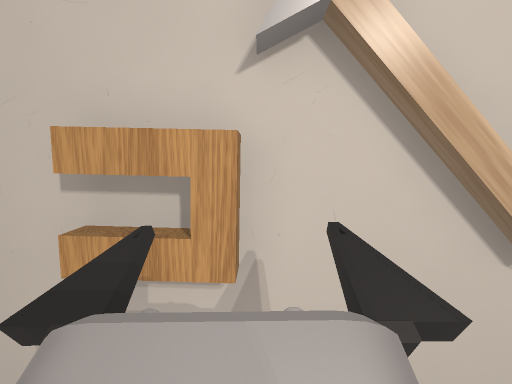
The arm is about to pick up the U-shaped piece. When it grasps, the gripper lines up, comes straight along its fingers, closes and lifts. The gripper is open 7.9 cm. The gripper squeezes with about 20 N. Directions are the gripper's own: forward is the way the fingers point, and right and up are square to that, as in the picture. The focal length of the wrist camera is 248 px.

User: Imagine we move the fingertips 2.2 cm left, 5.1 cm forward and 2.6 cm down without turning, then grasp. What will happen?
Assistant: It's held firmly, and lifts cleanly.

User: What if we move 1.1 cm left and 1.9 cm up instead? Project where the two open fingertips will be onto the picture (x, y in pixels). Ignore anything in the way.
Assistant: (115, 198) and (307, 194)

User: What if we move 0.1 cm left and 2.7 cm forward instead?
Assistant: (168, 194) and (313, 190)

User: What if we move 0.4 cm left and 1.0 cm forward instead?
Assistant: (152, 215) and (314, 212)

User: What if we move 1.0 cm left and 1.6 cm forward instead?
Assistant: (144, 207) and (299, 204)
